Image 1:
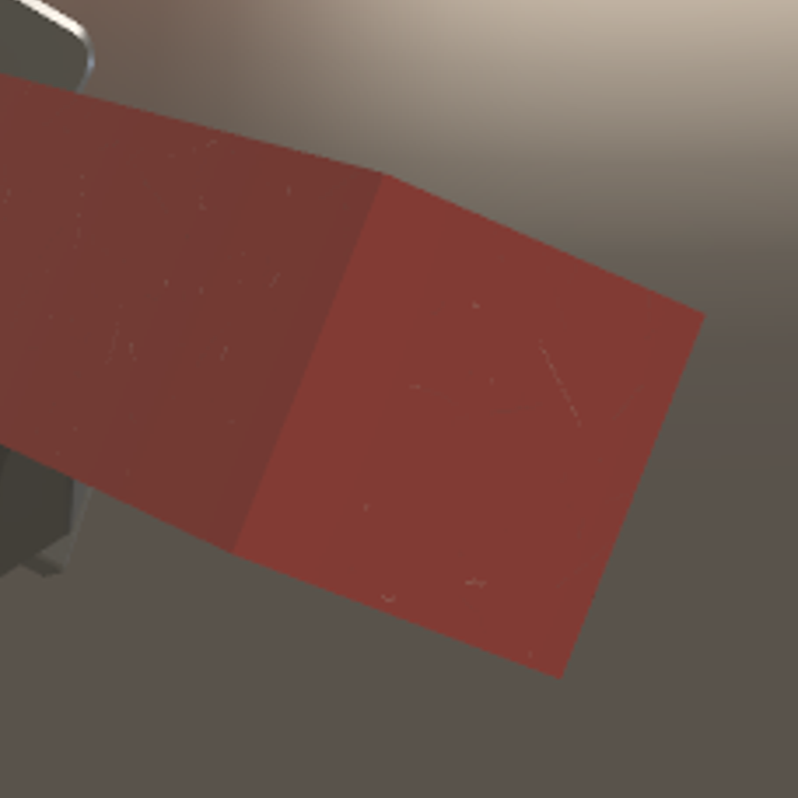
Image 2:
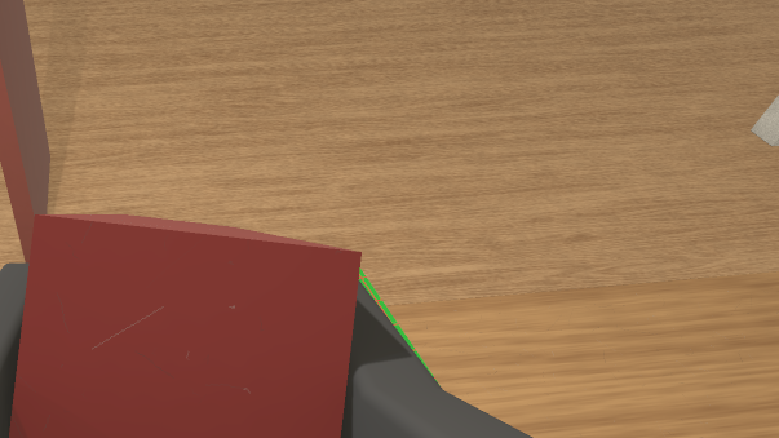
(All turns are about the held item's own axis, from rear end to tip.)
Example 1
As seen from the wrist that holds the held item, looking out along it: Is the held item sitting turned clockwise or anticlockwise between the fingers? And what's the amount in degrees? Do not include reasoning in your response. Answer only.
Clockwise, 7°
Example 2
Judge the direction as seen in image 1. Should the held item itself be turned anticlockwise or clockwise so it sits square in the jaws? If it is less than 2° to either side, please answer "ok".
Clockwise
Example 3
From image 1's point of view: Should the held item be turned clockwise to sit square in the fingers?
Yes
